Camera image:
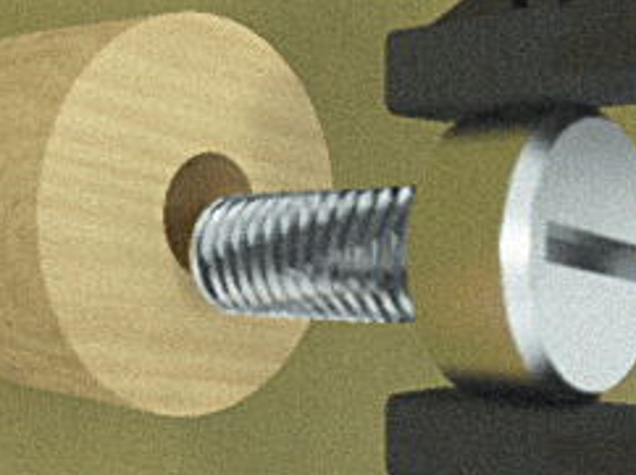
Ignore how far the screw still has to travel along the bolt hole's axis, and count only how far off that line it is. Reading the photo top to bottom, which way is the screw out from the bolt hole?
Toward the bottom
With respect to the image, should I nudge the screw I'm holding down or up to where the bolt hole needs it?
up
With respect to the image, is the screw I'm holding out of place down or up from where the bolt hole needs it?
down
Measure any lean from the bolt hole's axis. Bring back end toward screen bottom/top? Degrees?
Toward screen bottom, 2.7°
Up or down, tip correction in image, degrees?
Up 2.7°
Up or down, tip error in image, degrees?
Down 2.7°
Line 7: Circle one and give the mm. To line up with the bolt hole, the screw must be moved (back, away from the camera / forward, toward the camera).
Back, away from the camera, 0.8 mm
